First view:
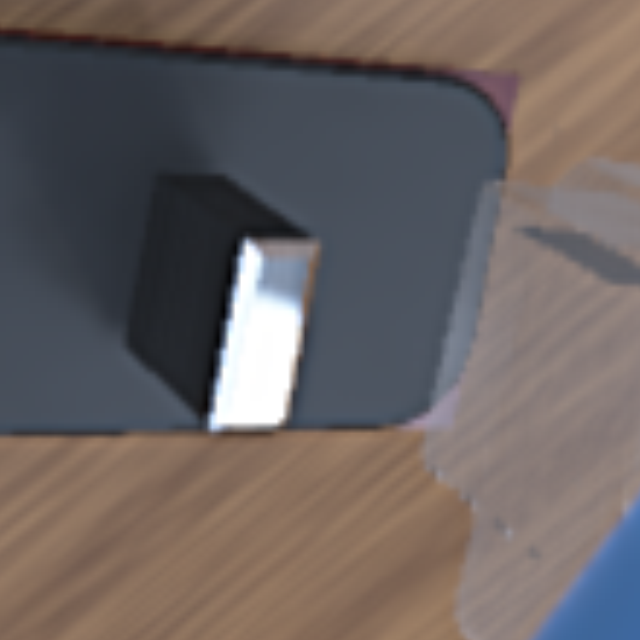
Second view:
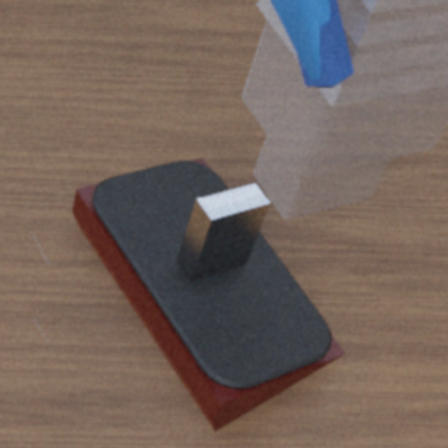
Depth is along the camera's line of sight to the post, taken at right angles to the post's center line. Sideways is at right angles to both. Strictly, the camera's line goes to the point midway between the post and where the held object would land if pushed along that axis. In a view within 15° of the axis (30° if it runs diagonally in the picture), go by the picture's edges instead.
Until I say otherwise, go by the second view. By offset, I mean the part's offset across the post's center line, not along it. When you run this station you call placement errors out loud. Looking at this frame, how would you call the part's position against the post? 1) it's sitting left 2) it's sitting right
2
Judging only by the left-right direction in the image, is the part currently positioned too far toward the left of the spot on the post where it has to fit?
No
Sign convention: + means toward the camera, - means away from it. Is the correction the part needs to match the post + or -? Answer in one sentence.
The correction is -.
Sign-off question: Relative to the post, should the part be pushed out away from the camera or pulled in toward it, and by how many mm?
Out away from the camera, 5 mm
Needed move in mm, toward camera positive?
-5 mm
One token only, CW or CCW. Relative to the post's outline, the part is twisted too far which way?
CW
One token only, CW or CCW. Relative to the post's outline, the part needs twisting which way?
CCW
